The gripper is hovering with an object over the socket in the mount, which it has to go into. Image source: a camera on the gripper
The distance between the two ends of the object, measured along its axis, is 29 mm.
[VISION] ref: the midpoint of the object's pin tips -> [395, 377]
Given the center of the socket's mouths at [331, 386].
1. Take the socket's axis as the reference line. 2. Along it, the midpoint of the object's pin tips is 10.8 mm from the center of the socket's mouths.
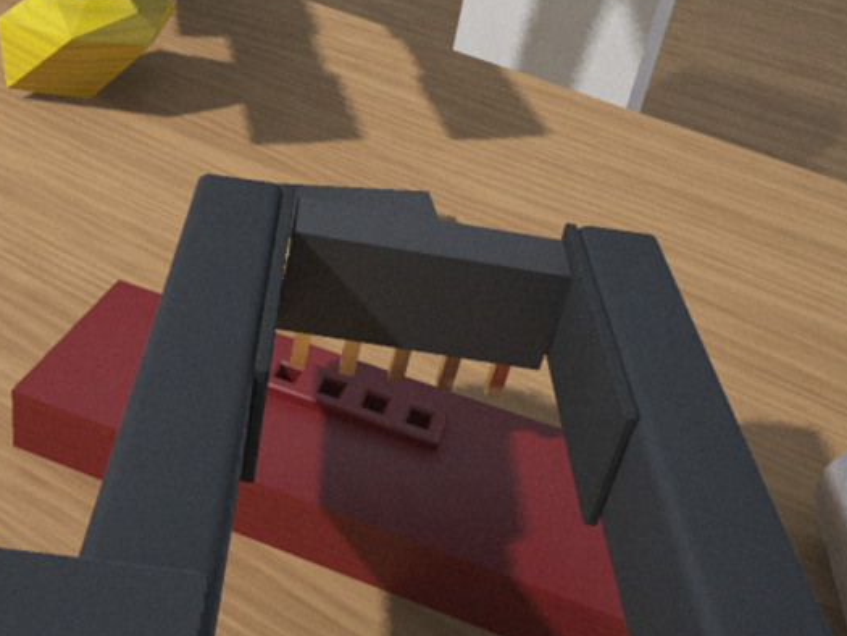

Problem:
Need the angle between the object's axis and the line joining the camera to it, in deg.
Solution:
48 degrees
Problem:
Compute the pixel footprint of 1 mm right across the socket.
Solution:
5.8
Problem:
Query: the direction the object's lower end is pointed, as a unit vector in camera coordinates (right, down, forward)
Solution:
[-0.17, 0.85, 0.50]
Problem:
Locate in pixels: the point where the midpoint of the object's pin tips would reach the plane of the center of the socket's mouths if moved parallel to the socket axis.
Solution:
[384, 426]
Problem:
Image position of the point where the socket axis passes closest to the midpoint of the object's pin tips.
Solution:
[339, 338]
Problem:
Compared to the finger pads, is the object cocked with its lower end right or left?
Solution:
Left
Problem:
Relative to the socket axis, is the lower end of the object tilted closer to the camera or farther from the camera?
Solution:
Farther
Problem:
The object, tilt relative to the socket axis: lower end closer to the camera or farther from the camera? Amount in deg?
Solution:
Farther, 2 degrees
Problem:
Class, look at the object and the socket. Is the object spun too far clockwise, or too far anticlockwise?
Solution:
anticlockwise
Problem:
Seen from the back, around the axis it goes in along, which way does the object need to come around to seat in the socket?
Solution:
Clockwise
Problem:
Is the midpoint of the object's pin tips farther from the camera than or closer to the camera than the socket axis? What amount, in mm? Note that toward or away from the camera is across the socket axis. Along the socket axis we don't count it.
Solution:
Closer, 6.7 mm
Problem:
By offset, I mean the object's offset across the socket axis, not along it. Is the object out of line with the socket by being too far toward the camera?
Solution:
Yes
